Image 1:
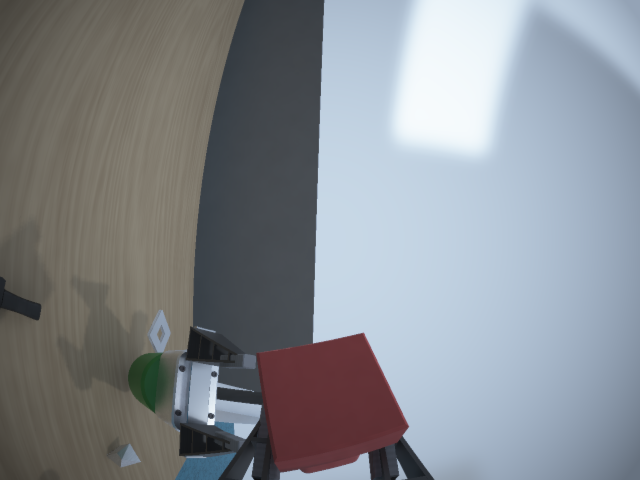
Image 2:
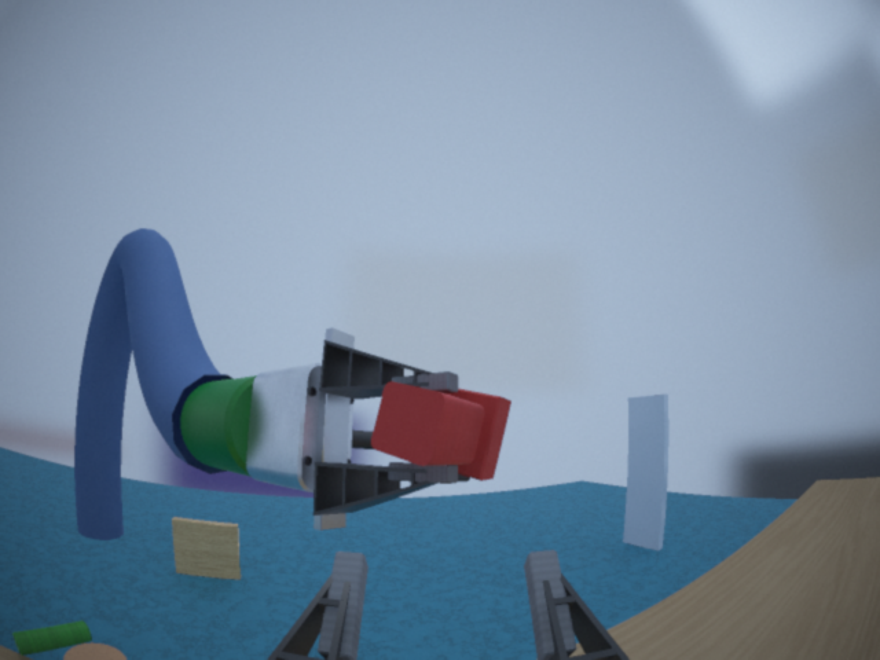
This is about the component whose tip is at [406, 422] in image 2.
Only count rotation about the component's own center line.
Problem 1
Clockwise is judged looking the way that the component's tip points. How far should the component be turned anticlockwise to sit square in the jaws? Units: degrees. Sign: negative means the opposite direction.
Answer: -14
